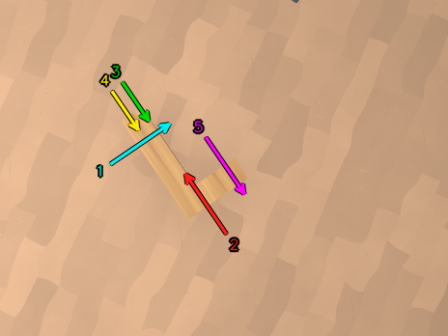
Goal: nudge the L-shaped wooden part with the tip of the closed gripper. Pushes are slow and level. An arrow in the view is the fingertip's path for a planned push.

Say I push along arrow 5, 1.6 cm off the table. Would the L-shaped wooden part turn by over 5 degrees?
Yes.

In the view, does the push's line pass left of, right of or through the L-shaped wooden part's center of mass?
Right of it

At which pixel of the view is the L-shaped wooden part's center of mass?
(182, 169)

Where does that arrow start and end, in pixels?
From (206, 138) to (243, 193)
